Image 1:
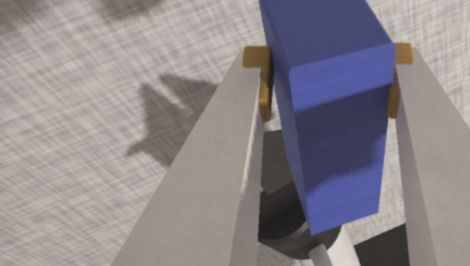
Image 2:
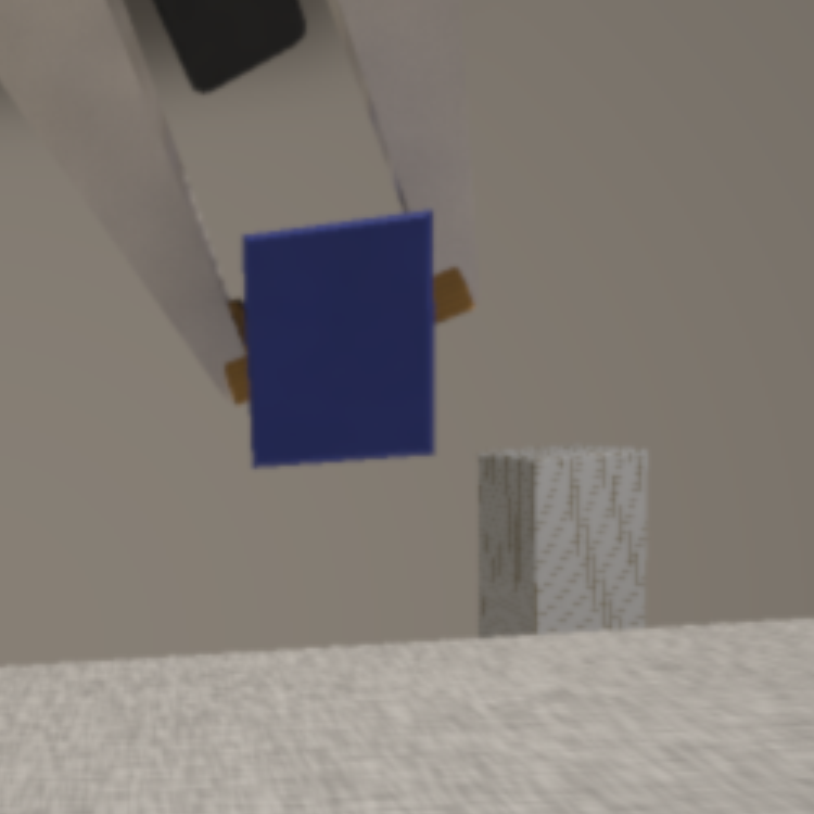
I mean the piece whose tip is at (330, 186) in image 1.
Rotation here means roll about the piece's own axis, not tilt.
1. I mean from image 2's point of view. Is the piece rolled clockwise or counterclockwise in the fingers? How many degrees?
Clockwise, 17 degrees
